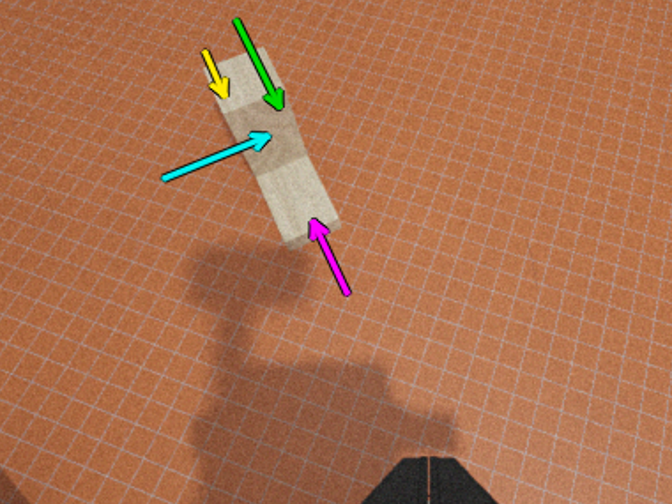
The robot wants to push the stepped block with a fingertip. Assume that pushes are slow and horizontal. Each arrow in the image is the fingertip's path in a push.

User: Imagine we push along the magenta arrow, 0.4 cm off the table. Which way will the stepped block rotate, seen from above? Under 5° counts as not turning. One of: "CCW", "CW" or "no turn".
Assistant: no turn
